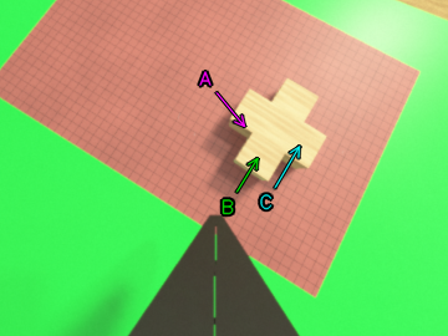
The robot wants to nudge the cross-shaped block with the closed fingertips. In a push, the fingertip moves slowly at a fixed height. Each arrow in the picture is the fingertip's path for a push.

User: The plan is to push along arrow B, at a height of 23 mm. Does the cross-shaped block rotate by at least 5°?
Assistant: No.
